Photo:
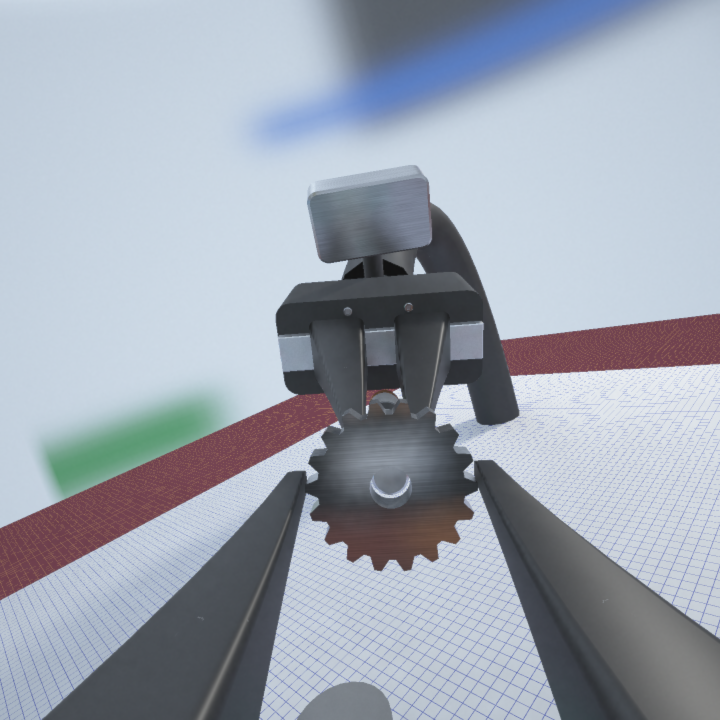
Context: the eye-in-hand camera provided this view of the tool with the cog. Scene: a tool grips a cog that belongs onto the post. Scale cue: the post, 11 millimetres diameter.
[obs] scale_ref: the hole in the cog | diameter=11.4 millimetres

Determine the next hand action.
It's lined up and straight, so guide it straight on.
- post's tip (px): [390, 477]
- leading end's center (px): [390, 478]
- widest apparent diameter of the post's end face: 32 px
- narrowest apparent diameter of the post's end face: 32 px
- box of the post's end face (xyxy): [374, 461, 406, 493]
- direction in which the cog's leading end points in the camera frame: [0.04, -0.06, 1.00]
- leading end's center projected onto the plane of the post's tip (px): [390, 477]
